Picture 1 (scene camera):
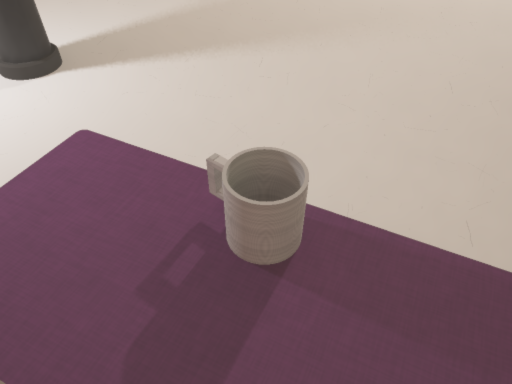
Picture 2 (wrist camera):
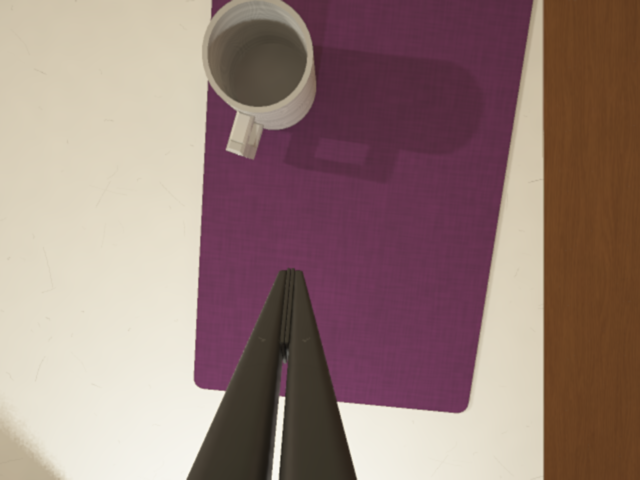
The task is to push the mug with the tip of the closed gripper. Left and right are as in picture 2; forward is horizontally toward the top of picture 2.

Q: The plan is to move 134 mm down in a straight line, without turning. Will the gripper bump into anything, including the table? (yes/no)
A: no
